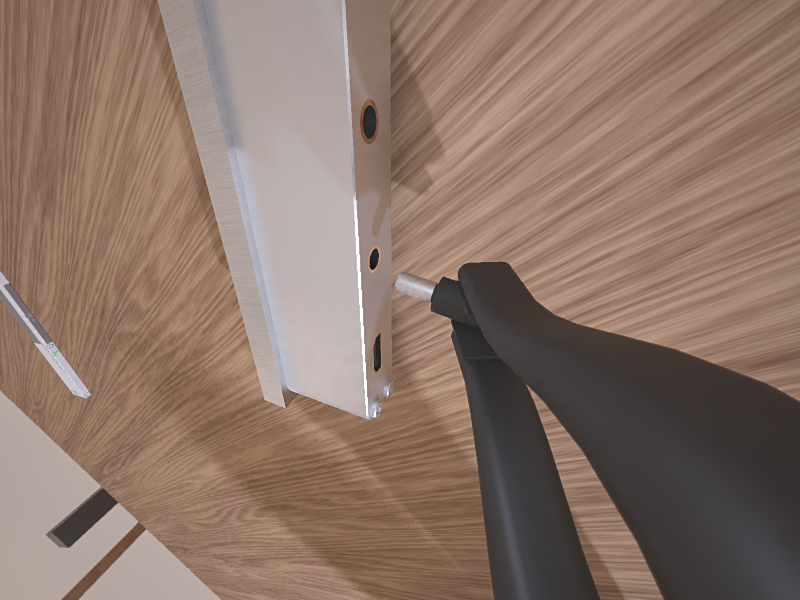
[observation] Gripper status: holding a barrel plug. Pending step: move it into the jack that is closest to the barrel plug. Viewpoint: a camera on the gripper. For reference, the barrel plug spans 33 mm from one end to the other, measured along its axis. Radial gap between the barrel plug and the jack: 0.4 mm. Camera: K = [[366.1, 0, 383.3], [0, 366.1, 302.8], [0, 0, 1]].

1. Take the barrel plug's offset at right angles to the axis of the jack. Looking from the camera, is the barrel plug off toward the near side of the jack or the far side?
Near side

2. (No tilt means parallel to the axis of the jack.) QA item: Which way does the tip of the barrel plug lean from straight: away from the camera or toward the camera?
The tip leans 4° toward the camera.

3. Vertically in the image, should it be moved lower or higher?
Higher

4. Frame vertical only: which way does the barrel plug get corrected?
Toward the top

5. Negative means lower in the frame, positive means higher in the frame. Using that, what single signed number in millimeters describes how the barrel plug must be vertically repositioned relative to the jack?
+4.4 mm

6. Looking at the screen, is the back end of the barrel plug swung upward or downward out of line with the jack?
downward

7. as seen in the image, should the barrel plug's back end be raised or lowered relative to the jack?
it should be raised.
